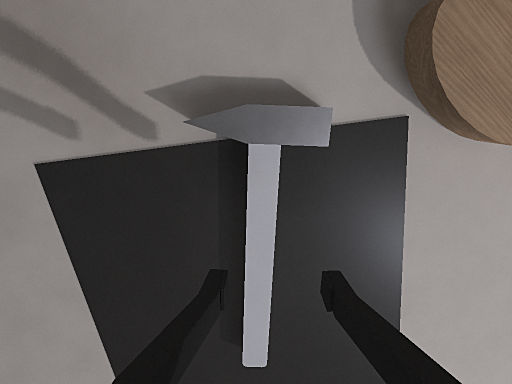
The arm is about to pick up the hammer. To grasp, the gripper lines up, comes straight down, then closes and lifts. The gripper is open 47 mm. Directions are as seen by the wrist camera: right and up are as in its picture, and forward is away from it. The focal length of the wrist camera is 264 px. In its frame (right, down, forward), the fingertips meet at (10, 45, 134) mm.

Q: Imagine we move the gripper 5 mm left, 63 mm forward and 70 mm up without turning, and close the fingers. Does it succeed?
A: Yes.

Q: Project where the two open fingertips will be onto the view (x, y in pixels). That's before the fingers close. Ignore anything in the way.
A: (230, 158) and (293, 159)
